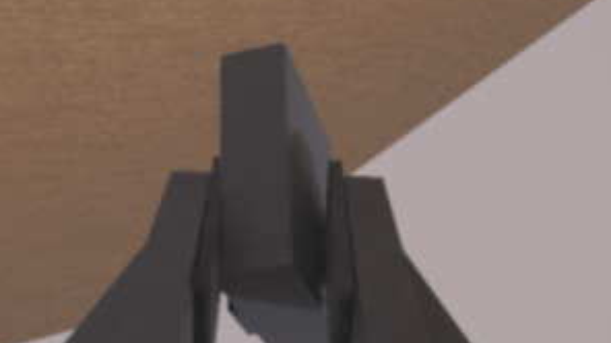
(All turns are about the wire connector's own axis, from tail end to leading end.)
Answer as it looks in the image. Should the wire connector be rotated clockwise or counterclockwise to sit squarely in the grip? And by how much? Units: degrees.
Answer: clockwise, 18.1 deg

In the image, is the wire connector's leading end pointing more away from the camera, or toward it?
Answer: away
